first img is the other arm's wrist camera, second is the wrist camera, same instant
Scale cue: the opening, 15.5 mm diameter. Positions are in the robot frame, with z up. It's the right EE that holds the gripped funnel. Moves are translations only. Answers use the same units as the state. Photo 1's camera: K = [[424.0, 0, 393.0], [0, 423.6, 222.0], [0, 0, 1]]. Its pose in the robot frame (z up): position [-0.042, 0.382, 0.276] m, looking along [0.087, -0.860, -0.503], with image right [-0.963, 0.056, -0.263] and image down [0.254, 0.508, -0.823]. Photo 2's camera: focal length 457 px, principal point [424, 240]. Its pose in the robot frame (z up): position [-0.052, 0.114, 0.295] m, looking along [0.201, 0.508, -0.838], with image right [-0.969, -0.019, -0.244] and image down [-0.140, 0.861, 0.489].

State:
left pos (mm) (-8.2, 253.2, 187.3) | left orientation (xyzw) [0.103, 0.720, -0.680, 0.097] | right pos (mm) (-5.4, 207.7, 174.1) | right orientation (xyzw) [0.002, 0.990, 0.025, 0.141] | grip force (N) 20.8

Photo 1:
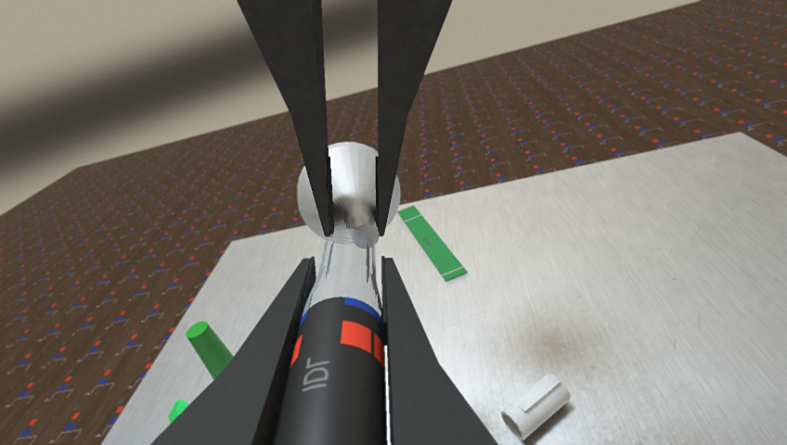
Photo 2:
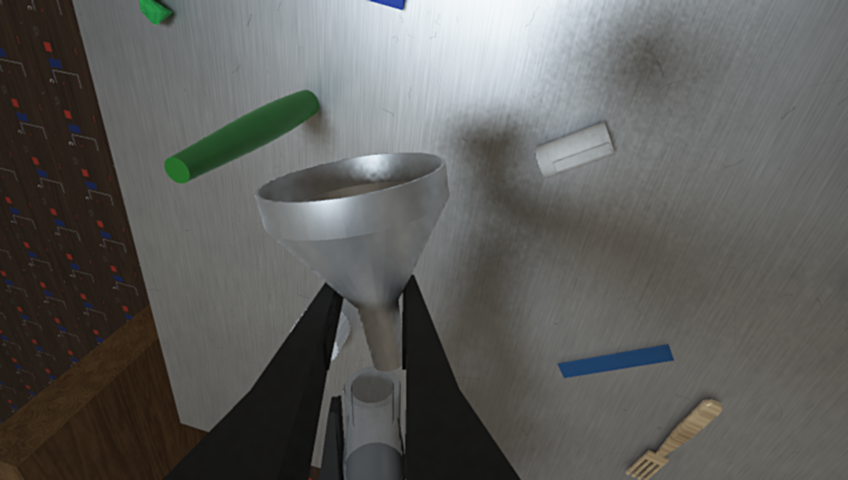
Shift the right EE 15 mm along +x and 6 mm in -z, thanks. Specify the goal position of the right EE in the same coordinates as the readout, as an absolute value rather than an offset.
(9.6, 207.7, 168.1)
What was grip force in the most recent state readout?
20.8 N
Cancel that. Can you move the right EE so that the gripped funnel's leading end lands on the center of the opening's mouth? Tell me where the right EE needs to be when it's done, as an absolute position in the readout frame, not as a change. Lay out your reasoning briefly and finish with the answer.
Now at (-5.4, 207.7, 174.1)
Move by (5.9, 11.8, 2.3)
x: -5.4 + 5.9 = 0.5
y: 207.7 + 11.8 = 219.5
z: 174.1 + 2.3 = 176.4
So: (0.5, 219.5, 176.4)
